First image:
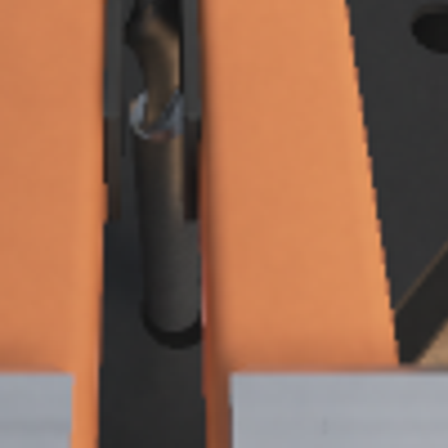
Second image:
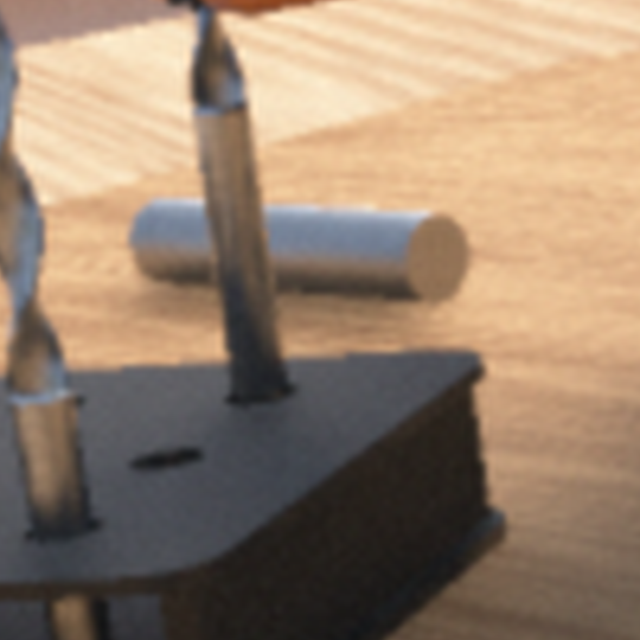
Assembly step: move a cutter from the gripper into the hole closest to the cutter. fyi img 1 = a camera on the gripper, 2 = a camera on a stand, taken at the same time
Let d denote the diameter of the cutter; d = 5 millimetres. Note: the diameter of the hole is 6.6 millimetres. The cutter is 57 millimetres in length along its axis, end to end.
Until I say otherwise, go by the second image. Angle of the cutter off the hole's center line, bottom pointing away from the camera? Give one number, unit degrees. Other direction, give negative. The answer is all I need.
3
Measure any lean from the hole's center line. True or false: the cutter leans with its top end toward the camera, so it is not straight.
True
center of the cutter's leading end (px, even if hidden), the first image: (173, 306)
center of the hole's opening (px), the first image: (178, 310)
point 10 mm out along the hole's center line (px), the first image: (179, 238)
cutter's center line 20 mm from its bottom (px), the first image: (163, 155)
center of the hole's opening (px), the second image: (261, 394)
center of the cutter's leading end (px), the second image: (260, 393)
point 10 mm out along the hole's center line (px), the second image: (244, 282)
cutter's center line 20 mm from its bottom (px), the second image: (228, 167)
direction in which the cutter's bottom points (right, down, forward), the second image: [0.13, 0.94, 0.31]
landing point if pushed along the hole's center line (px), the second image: (261, 396)
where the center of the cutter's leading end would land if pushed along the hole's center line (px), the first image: (173, 307)
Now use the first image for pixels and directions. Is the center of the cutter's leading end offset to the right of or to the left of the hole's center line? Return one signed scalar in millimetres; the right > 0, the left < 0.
-0.4
